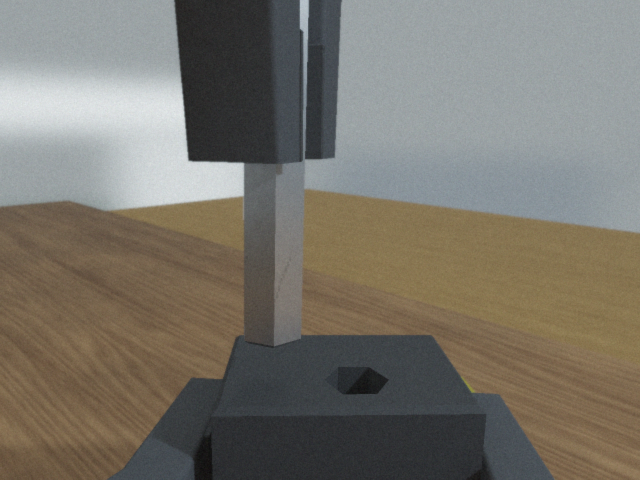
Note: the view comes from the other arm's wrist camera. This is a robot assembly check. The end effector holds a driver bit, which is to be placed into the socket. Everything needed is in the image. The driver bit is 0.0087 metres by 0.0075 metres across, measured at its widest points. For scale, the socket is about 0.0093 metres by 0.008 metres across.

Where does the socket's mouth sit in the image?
[356, 379]
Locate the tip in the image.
[271, 336]
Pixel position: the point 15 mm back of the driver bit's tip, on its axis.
[272, 229]
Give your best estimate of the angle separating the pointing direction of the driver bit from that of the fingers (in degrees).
1
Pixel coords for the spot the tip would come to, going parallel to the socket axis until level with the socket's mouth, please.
[272, 382]
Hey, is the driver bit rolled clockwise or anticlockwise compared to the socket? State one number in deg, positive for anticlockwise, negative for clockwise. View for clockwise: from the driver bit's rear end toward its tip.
-23
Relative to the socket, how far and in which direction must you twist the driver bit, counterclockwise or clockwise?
Twist it 23° counterclockwise.
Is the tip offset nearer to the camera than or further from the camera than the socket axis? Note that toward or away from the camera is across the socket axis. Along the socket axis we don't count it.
nearer
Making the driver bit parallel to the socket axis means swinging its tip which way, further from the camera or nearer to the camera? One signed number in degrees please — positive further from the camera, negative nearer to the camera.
0
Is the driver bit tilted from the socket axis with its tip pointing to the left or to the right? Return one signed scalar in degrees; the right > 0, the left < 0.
-1
